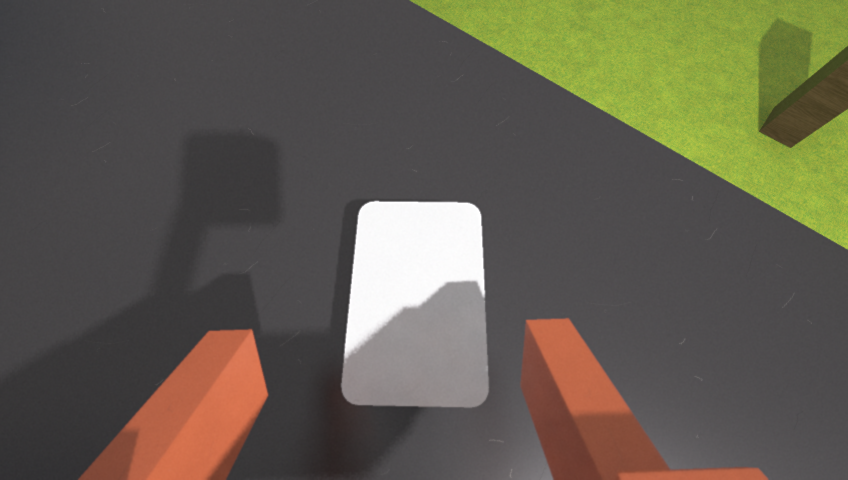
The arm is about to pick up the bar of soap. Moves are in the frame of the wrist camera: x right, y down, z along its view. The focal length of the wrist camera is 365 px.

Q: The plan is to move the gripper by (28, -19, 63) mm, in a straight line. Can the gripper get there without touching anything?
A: No

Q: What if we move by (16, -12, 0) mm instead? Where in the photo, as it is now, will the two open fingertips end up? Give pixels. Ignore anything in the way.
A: (317, 321) and (578, 312)

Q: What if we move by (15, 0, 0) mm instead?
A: (311, 362) and (573, 353)

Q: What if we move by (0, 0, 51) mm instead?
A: (313, 322) and (490, 316)

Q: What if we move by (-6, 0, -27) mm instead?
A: (177, 403) and (527, 391)

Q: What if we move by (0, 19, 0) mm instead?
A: (261, 426) and (522, 417)

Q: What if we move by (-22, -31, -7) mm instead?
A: (167, 255) and (447, 246)
